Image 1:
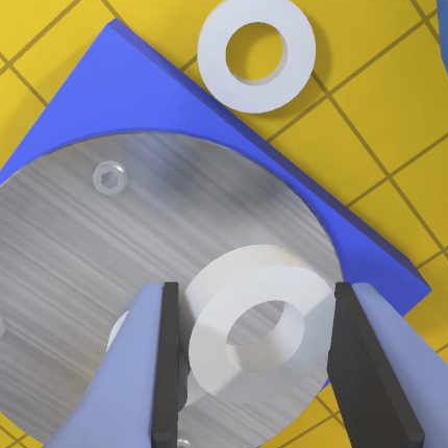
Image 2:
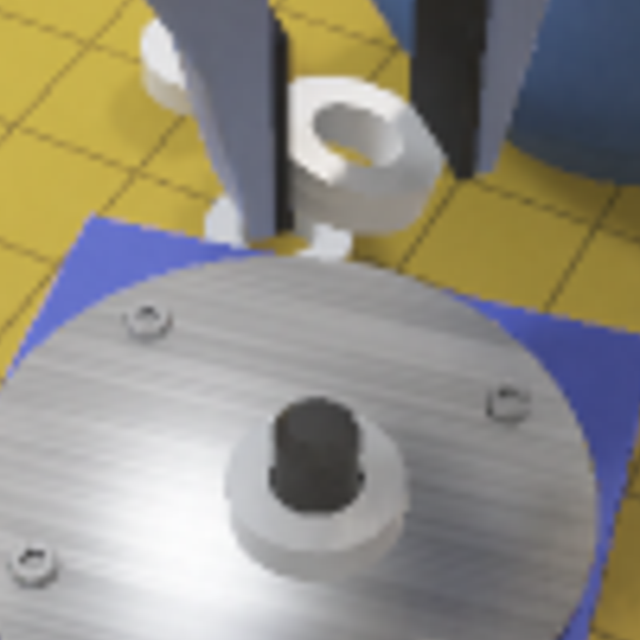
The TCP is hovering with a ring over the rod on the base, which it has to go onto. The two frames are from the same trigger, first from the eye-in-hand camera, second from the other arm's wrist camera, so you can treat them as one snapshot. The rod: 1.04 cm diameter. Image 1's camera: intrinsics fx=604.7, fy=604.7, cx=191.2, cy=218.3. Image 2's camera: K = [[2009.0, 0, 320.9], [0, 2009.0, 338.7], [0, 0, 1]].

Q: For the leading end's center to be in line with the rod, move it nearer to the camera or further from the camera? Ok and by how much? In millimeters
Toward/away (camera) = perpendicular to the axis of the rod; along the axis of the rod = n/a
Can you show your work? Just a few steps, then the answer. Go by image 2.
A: Image 2: leading end at (340, 174), rod at (316, 421)
Image 1: leading end at (247, 311), rod at (158, 402)
Let g be the gap along the axis, d the offset away from image 2's camera, and s the offset to the right in image 2
s ≈ 2.5 mm
In image 2 it looks 29.8 mm out along the axis: 0.63 g + 0.78 d - 0.01 s = 29.8
In image 1 it looks -13.2 mm out along the axis: 0.64 g - 0.73 d + 0.25 s = -13.2
Solving: g = 11.5 mm, d = 29.0 mm
So: 29.0 mm nearer
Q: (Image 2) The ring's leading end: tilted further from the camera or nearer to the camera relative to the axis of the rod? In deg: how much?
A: 6° nearer
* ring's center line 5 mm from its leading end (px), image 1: (261, 331)
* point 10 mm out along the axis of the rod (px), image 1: (155, 443)
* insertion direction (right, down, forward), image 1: [0.00, -0.39, 0.92]
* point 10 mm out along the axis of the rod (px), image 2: (316, 365)
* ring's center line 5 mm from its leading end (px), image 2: (353, 143)
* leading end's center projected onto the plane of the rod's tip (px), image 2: (339, 241)
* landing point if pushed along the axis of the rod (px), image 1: (241, 273)
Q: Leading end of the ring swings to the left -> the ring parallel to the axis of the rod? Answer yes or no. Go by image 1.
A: no
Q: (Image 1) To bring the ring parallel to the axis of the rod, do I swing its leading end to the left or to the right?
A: right
